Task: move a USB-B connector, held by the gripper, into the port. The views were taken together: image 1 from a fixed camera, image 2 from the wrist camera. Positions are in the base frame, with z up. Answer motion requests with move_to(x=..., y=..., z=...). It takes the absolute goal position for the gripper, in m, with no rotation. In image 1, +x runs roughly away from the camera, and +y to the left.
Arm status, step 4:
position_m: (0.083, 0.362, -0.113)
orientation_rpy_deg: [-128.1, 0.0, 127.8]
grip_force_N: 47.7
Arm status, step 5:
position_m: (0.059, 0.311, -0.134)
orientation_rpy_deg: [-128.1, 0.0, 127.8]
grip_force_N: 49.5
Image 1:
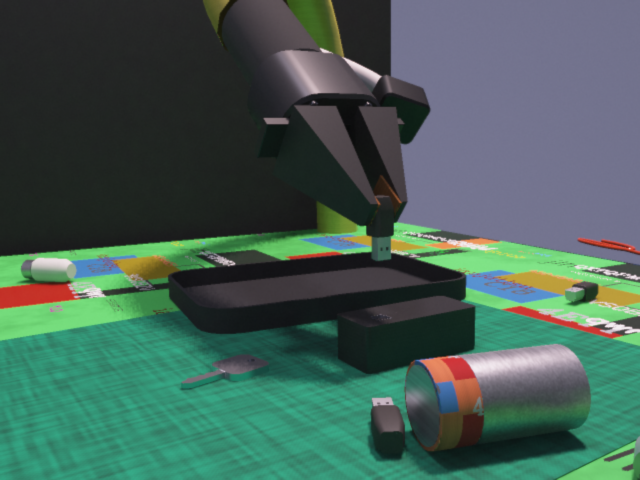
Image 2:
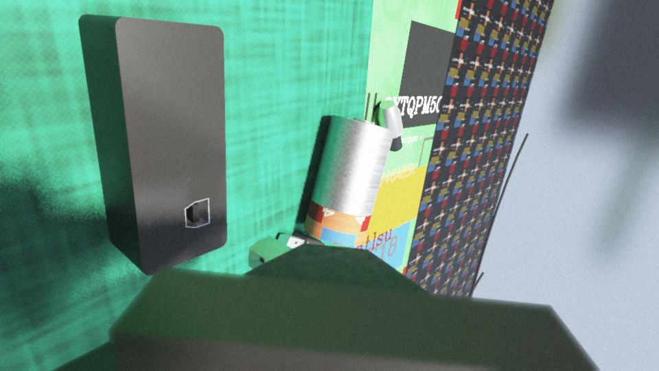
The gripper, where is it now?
(0.059, 0.311, -0.134)

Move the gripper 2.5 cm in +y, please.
move_to(x=0.059, y=0.336, z=-0.134)

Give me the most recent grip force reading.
49.5 N
